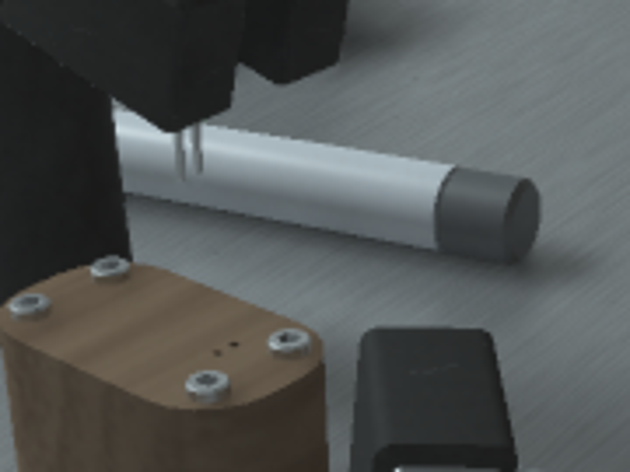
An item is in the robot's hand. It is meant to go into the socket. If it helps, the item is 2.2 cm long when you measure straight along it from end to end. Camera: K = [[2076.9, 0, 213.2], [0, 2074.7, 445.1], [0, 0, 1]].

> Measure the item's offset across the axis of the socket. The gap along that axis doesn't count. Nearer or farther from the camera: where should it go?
nearer
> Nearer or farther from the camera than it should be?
farther
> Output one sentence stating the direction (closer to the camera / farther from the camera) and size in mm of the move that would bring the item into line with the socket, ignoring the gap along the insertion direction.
Move it 1.3 mm closer to the camera.
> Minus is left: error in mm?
-2.6 mm
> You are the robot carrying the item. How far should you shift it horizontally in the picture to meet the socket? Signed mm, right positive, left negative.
+2.6 mm
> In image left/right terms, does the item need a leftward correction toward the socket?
No
